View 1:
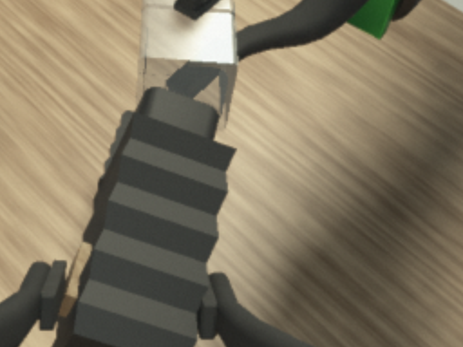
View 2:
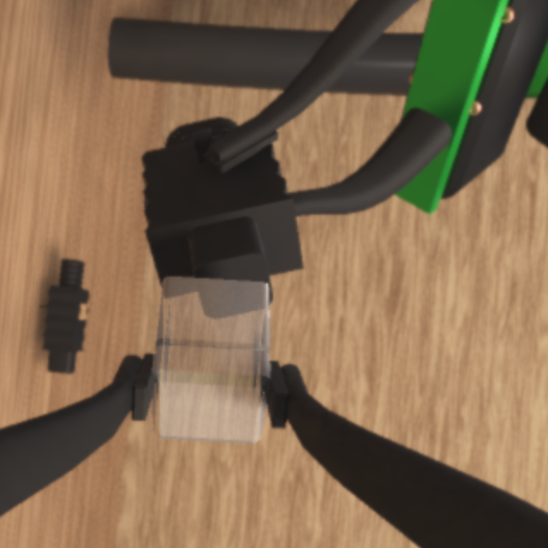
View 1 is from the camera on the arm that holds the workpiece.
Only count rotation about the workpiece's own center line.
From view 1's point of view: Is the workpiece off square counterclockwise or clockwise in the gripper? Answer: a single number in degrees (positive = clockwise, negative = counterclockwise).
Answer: 12.7
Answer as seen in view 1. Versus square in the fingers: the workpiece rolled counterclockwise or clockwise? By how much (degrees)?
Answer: clockwise, 12.7°
